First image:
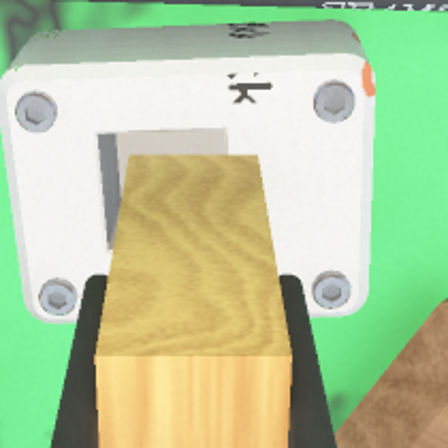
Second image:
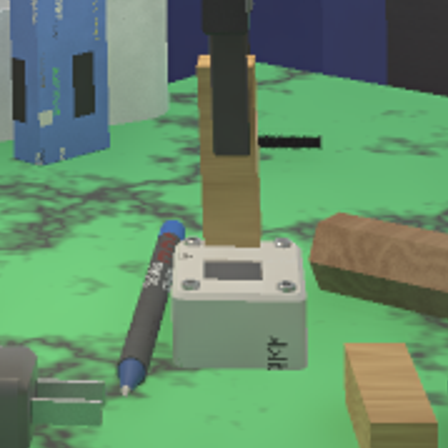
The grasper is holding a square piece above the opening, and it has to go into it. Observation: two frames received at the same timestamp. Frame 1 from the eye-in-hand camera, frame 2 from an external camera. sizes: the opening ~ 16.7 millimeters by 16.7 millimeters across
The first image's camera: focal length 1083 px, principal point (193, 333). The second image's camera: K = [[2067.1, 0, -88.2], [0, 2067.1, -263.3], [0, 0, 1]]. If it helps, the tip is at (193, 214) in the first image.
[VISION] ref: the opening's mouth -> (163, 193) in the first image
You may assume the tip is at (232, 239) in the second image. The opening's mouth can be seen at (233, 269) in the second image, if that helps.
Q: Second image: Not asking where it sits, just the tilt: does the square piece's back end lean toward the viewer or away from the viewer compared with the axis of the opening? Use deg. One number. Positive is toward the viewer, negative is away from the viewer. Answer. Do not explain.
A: -2

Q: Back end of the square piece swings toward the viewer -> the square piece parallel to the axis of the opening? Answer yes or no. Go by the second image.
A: yes

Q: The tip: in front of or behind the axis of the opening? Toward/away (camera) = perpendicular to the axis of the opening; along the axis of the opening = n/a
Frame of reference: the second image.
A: behind

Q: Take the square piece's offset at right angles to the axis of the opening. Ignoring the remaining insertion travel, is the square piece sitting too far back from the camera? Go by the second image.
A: Yes.

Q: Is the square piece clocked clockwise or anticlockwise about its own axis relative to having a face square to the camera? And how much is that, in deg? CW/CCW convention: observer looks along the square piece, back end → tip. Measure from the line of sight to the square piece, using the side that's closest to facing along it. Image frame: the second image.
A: 3° clockwise

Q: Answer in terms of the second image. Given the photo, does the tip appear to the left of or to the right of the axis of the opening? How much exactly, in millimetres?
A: 0.2 mm right

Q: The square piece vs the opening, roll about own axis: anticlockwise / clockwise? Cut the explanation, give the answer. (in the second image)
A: clockwise
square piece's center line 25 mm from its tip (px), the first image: (193, 298)
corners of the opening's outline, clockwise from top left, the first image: (96, 135), (223, 130), (227, 248), (107, 251)
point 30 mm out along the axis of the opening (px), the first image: (147, 290)
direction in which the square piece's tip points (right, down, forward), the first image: [0.00, -0.46, 0.89]
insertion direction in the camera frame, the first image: [0.04, -0.47, 0.88]
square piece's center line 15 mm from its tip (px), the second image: (231, 188)
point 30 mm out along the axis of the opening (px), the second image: (230, 168)
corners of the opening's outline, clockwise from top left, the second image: (204, 259), (261, 260), (262, 279), (203, 278)
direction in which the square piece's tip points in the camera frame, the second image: [0.04, 1.00, 0.04]
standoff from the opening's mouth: 7.7 mm
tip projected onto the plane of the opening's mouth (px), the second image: (233, 264)
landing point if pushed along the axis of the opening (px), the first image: (195, 193)
